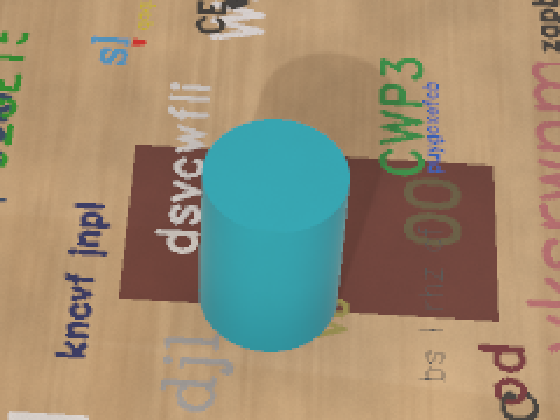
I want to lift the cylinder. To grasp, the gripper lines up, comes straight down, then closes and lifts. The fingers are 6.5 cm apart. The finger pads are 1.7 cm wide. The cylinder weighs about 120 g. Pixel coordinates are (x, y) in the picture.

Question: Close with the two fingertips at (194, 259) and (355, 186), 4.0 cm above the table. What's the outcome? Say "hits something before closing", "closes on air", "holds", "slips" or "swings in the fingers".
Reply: holds
